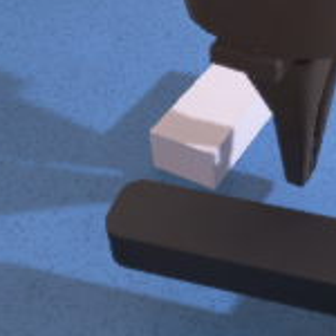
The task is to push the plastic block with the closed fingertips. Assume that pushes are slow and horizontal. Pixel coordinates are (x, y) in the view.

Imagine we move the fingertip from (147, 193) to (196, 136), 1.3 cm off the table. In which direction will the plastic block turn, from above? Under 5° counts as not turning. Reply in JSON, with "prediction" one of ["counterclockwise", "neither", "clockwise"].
{"prediction": "neither"}
